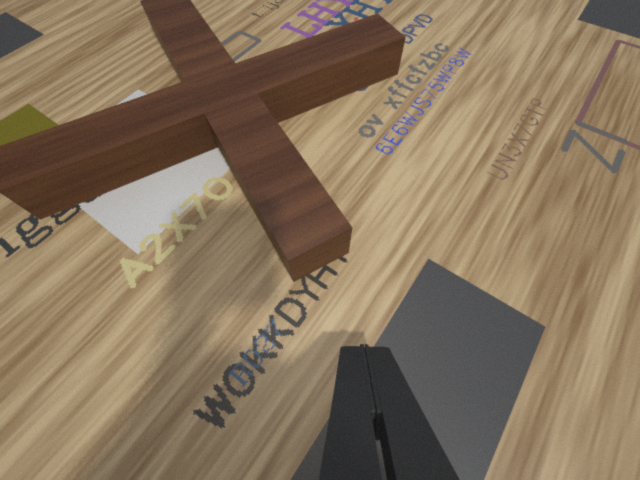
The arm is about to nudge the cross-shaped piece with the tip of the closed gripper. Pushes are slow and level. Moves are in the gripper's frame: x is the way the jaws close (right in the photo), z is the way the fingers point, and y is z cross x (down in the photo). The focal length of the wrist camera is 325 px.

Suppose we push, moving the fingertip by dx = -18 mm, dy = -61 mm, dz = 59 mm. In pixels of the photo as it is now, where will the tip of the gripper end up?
(307, 130)

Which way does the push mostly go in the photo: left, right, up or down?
up

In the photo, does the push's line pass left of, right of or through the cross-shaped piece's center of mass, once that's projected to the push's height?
Right of it

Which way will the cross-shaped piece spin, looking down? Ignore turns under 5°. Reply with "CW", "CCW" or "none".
CCW

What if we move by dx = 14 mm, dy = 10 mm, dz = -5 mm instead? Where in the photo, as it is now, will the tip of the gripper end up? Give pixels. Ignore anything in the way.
(415, 400)

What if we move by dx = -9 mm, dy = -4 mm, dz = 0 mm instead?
(332, 342)

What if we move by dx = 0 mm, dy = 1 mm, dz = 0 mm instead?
(363, 359)

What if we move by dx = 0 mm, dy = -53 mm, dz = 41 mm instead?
(356, 150)
